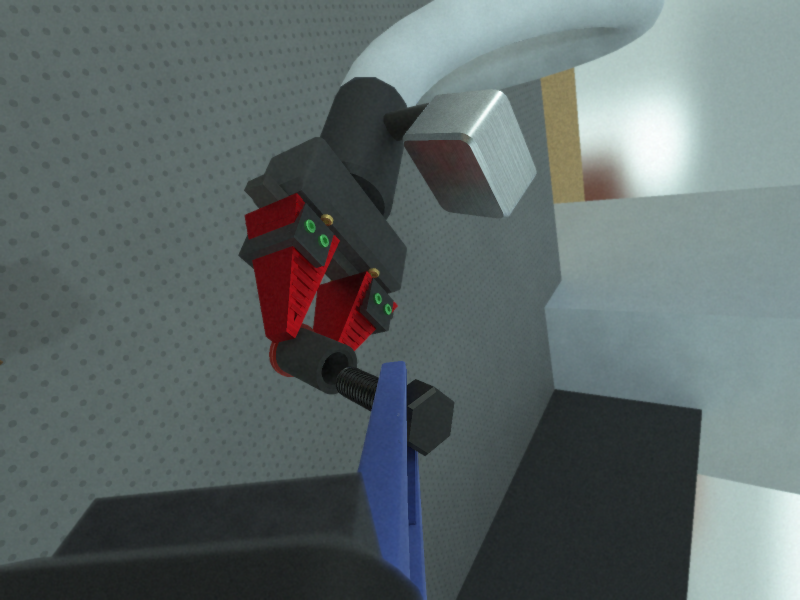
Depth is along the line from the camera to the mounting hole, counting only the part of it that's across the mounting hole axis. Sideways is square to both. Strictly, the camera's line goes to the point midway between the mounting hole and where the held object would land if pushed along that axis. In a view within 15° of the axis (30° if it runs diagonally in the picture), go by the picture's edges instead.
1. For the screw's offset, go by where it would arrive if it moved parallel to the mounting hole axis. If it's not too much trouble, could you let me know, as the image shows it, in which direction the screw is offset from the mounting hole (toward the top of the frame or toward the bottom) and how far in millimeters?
Toward the bottom of the frame, 2 mm
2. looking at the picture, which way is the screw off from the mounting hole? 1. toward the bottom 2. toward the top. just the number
1
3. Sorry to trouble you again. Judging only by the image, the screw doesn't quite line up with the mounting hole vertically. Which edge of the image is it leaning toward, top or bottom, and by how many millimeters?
Bottom, 2 mm
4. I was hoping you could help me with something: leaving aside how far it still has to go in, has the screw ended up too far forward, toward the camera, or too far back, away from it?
forward
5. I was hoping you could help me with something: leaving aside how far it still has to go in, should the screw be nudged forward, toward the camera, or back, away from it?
back
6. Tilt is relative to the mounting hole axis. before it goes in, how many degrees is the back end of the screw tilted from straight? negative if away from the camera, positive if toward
+11°
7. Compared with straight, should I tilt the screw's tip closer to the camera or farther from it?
Closer to the camera.
